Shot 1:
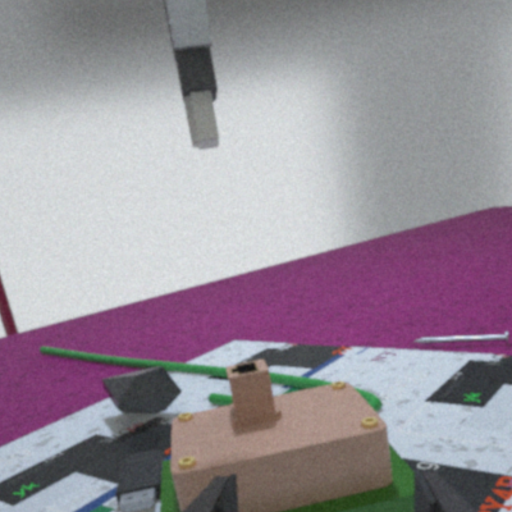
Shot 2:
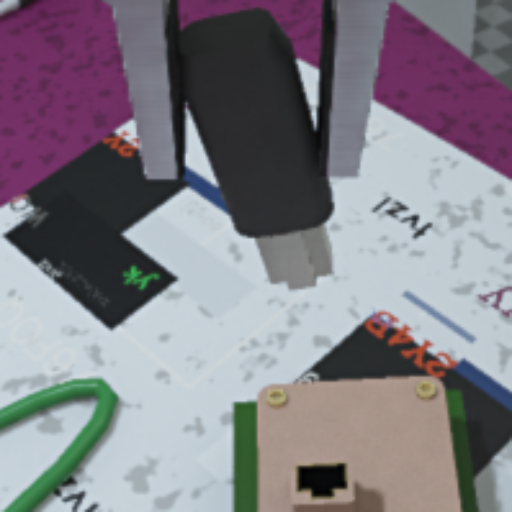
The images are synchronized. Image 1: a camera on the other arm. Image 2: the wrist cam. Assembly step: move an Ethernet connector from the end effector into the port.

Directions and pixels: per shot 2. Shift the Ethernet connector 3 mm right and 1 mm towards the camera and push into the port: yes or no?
No. Swing the Ethernet connector's top 10 degrees right, pivoting on its tip. Then make that move, and slide it straight in.

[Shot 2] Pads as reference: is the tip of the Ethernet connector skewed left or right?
right

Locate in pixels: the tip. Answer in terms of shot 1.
[209, 144]

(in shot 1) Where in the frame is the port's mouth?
[246, 368]

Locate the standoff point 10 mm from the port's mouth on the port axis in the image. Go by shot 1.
[242, 342]

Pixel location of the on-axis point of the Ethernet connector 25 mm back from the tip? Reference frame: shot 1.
[194, 64]

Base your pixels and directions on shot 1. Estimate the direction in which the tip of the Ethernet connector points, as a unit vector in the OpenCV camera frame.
[0.16, 0.97, 0.16]

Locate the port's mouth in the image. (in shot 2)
[321, 477]

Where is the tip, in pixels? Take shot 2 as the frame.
[302, 266]

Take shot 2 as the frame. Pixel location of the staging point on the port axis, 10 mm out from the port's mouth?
[321, 457]

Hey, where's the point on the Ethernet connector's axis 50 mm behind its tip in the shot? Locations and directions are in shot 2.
[231, 52]

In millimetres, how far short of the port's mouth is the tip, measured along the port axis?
78 mm

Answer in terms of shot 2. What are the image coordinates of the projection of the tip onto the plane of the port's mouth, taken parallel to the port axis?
[311, 473]

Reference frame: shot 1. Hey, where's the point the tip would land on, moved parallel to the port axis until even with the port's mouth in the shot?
[249, 365]
